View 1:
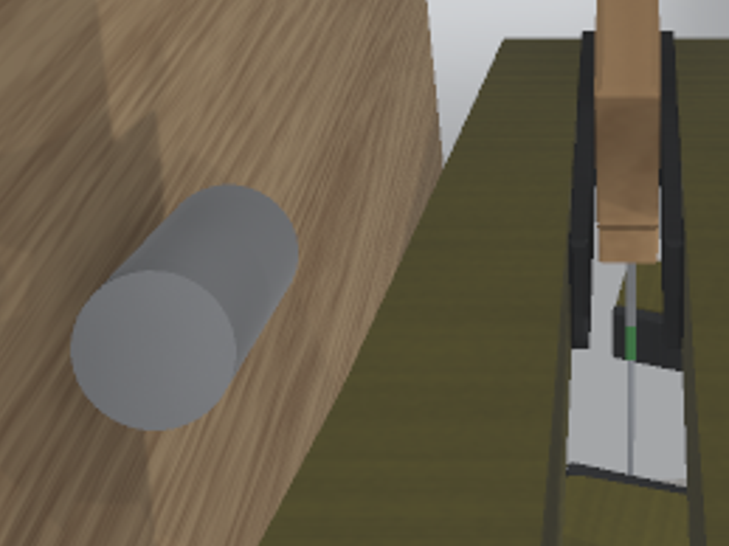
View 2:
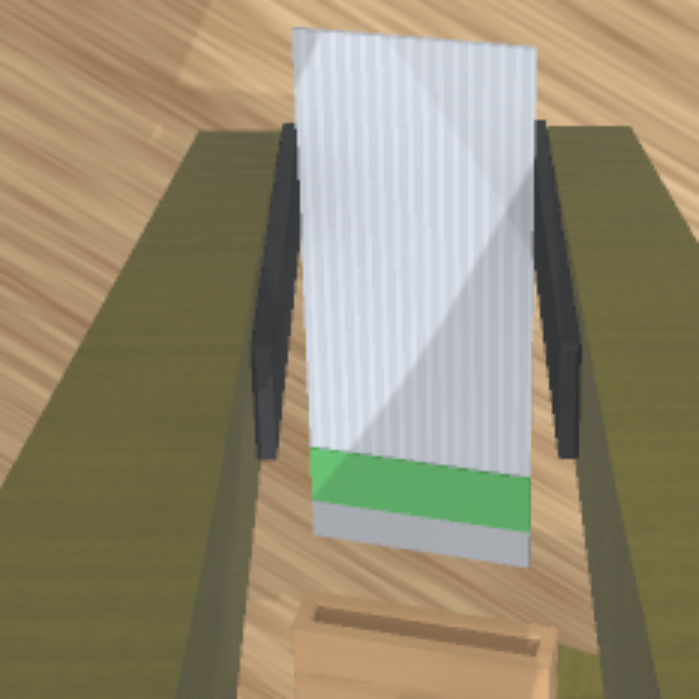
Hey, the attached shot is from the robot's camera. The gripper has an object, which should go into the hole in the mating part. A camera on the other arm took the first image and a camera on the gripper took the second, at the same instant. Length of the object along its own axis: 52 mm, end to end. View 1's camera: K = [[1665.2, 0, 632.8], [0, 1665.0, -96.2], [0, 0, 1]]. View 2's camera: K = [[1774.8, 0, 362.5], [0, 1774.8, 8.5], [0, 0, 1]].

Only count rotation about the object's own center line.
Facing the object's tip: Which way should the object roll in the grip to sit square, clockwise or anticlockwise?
Clockwise
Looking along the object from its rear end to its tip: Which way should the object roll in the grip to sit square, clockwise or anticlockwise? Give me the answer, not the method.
Anticlockwise
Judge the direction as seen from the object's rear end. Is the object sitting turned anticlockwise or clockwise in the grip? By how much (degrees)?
13 degrees clockwise
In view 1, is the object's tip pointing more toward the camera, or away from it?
Toward
